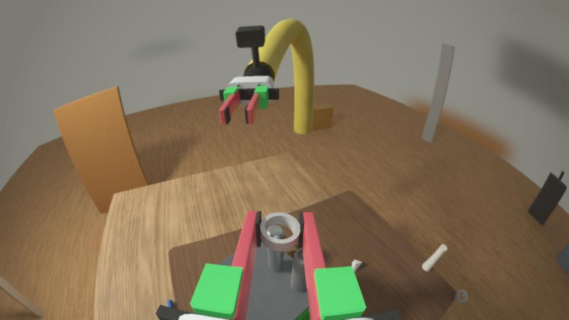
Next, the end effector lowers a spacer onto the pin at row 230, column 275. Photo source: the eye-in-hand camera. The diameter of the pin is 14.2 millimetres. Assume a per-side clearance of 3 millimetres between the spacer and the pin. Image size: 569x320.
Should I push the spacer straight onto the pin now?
No. Tilt the spacer's upper end 4 degrees left, pivoting on its lower end. Move the spacer 0.0027 m left and 0.0126 m away from the camera. Then slide it straight on.
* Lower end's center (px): [279, 235]
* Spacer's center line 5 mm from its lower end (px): [279, 231]
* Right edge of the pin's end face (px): [282, 230]
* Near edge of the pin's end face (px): [275, 235]
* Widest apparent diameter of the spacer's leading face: 38 px
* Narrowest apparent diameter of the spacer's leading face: 30 px
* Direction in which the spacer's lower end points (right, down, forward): [-0.09, 0.84, 0.54]
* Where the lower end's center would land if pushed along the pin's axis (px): [279, 244]
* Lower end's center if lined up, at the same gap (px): [275, 222]
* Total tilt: 4 degrees
